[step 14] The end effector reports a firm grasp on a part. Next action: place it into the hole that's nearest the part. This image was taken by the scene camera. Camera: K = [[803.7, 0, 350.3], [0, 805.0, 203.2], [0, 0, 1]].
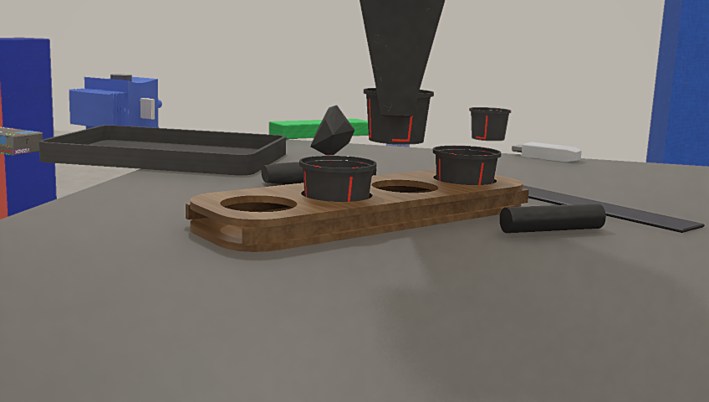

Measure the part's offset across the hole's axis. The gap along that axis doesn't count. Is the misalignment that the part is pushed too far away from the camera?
Yes
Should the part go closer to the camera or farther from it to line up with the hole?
Closer
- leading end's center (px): (396, 140)
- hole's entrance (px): (404, 186)
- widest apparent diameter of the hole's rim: 67 px
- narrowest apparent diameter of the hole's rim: 13 px
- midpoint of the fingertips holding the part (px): (397, 112)
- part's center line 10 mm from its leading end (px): (397, 121)
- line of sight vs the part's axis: 82°
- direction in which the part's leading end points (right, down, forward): [-0.04, 0.98, 0.21]
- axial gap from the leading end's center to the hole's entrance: 2.04 cm
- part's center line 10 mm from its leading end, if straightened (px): (397, 121)
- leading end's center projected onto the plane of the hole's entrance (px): (394, 179)
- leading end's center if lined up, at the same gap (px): (407, 145)
